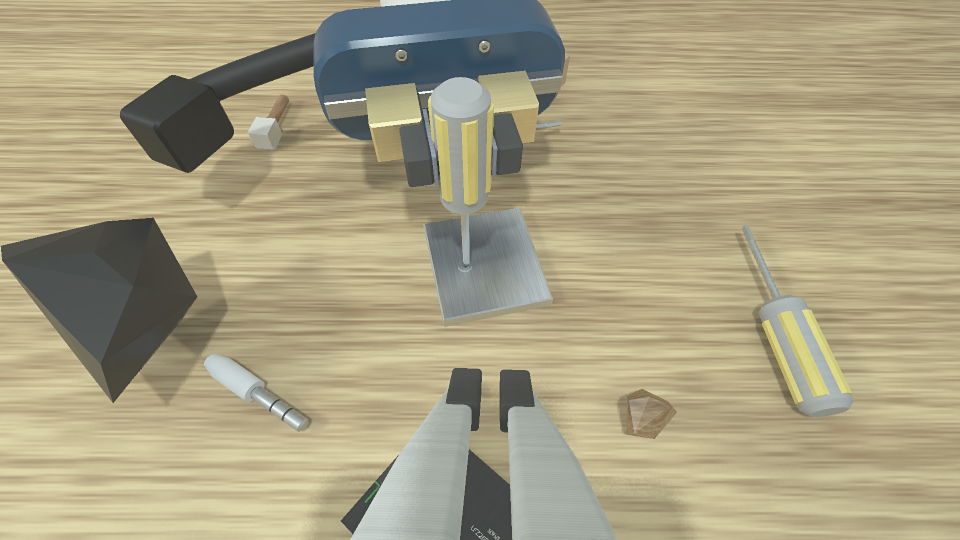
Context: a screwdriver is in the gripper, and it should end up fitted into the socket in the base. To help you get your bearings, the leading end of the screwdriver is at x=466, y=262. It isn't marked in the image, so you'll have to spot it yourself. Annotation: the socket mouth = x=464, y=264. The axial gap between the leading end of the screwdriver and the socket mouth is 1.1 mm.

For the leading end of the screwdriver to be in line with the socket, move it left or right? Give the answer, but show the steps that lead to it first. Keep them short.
Leading end at x=466, y=262, socket at x=464, y=264
Gap along the axis ≈ 1.1 mm
Pushed straight in, it lands at x=466, y=263
Its miss has a component of 1.6 px right
Scale that way ≈ 1.89 px/mm
Offset = 1.6 / 1.89 = 0.8 mm
Final answer: Left
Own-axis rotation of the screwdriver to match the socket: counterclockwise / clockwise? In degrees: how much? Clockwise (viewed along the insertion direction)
Hard to tell from this view: probably between 25° clockwise and 16° counterclockwise. A closer look or another angle would help.
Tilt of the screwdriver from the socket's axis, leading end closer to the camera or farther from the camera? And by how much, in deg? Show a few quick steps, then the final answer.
Leading end at x=466, y=262
50 mm back along its center line: x=464, y=197
If it were straight, that would be at x=464, y=197
The difference has a component of 0.0 px closer to the camera
At about 1.72 px/mm, that's 0.0 / 1.72 = 0.0 mm
Its top leans asin(0.0 / 50) = 0° that way
Final answer: 0°
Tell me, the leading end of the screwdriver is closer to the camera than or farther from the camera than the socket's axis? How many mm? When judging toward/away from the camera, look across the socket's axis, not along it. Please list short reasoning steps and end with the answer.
Leading end at x=466, y=262, socket at x=464, y=264
Gap along the axis ≈ 1.1 mm
Pushed straight in, it lands at x=466, y=263
Its miss has a component of 1.2 px farther from the camera
Scale that way ≈ 1.56 px/mm
Offset = 1.2 / 1.56 = 0.8 mm
Final answer: Farther, 0.8 mm
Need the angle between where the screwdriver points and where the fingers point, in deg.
90°
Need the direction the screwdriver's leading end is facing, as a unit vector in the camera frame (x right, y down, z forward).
[-0.01, 0.54, 0.84]
